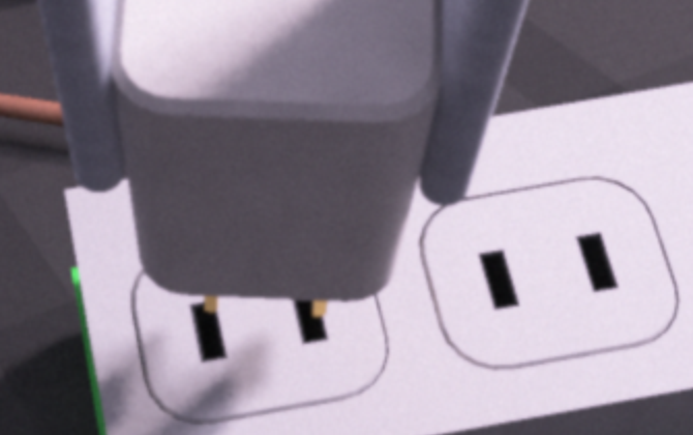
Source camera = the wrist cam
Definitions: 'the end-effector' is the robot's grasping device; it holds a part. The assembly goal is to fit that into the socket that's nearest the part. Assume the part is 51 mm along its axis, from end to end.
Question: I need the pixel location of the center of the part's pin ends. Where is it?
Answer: [266, 290]

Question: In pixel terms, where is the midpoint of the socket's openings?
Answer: [258, 322]

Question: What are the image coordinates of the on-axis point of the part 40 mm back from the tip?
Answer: [275, 79]

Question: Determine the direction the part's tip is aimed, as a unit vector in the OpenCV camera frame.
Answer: [0.01, 0.33, 0.95]

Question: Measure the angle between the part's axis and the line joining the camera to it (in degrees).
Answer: 28°

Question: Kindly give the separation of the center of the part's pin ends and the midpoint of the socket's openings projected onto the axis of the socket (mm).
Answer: 7.8 mm

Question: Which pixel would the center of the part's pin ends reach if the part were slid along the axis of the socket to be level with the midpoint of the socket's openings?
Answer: [264, 320]

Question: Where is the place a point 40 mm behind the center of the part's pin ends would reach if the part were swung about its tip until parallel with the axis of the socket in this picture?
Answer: [275, 79]

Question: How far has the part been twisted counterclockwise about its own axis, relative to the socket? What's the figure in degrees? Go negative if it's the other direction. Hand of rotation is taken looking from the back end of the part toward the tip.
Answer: -14

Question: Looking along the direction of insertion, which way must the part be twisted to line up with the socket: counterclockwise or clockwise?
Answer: counterclockwise

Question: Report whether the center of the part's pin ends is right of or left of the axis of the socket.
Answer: right

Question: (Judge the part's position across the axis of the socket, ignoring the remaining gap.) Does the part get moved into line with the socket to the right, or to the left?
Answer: left
